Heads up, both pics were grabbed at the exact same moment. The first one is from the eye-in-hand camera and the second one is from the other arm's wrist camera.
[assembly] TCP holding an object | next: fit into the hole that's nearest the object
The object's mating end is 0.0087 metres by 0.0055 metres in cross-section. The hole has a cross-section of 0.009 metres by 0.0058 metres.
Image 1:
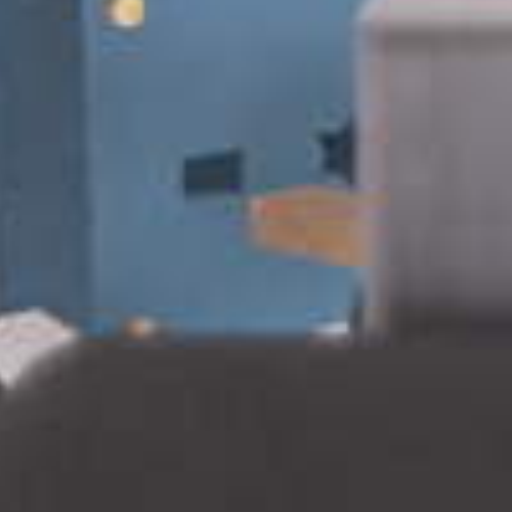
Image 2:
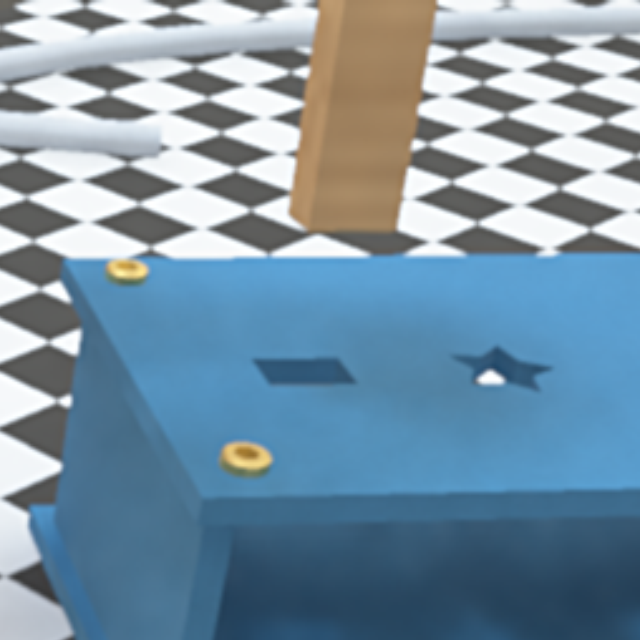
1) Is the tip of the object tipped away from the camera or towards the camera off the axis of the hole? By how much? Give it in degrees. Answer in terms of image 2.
towards, 6.0°

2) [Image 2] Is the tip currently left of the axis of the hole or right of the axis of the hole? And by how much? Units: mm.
right, 0.5 mm

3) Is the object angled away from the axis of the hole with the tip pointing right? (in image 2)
yes

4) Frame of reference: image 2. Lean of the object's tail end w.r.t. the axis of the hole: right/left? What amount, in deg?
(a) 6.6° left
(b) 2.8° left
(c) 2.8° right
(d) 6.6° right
b
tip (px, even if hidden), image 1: (280, 214)
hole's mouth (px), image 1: (213, 176)
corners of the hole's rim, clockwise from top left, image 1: (181, 159), (242, 148), (243, 192), (183, 204)
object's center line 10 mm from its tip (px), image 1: (327, 223)
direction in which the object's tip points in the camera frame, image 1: [-0.65, -0.07, 0.76]
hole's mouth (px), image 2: (304, 371)
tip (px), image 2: (341, 226)
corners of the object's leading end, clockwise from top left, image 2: (292, 220), (370, 219), (390, 233), (310, 234)
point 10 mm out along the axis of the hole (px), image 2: (324, 277)
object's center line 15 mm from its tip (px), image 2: (367, 63)
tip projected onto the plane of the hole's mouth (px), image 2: (308, 378)
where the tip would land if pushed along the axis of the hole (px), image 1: (212, 187)

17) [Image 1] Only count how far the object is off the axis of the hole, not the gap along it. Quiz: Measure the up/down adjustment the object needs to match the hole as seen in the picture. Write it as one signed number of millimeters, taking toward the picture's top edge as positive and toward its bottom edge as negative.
+1.3 mm

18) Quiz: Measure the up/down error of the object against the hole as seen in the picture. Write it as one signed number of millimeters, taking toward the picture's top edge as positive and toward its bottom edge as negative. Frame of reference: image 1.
-1.3 mm

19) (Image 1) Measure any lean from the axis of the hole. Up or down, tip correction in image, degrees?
Up 5.8°

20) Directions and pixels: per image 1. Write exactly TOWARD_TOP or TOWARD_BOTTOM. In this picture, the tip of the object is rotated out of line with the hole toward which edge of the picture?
TOWARD_BOTTOM
